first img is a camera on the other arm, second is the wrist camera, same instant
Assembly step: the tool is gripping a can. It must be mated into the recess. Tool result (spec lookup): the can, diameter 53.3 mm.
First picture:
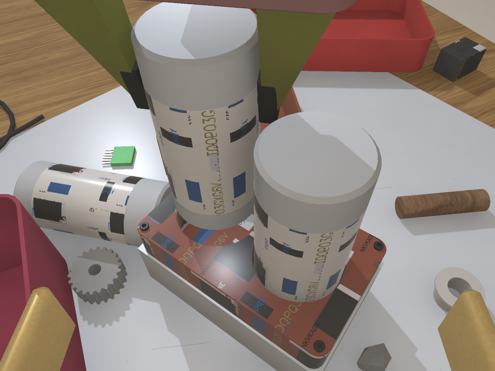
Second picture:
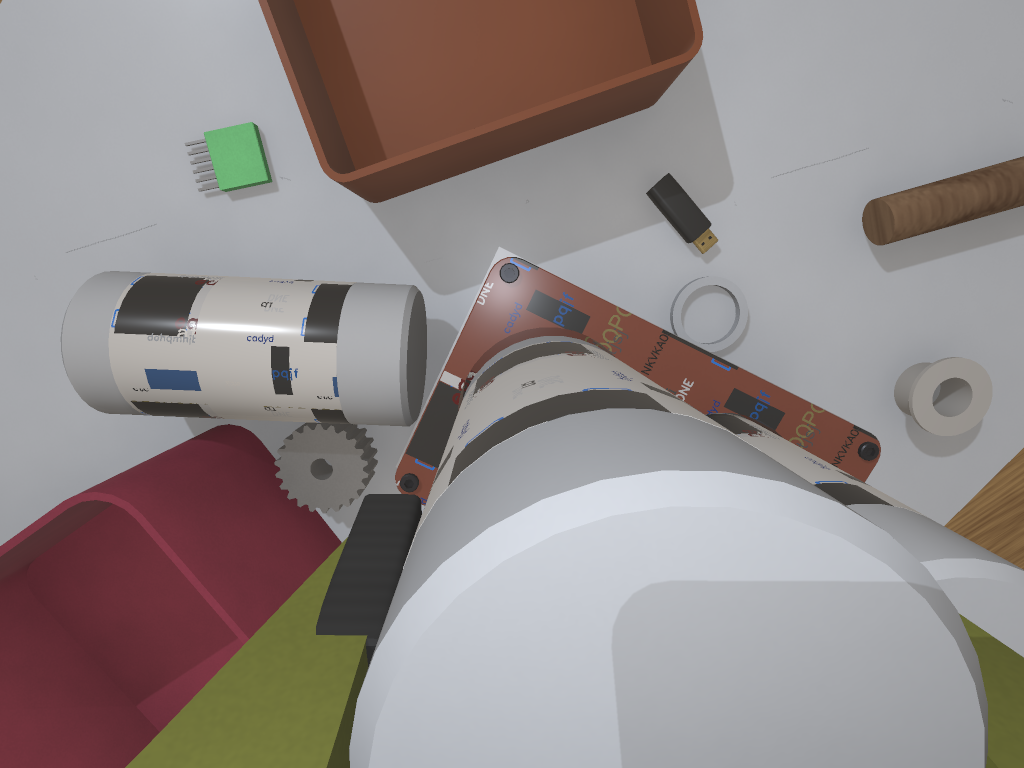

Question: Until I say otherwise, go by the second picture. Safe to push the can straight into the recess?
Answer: Yes. It's lined up and straight, so push it straight in.
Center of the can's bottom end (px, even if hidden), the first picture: (217, 195)
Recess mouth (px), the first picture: (218, 209)
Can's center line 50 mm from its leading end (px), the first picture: (210, 138)
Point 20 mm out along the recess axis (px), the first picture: (216, 190)
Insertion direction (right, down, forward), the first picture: [0.02, 0.63, 0.78]
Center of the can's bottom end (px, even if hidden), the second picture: (551, 427)
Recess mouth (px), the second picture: (547, 416)
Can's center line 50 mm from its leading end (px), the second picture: (573, 493)
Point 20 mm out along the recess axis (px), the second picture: (552, 434)
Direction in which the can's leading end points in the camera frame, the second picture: [-0.01, -0.18, 0.98]
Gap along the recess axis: 14.3 mm
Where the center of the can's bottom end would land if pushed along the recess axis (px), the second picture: (547, 415)
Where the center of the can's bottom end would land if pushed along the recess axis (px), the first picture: (218, 209)

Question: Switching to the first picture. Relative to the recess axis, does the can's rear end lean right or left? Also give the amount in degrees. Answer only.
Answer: 0°
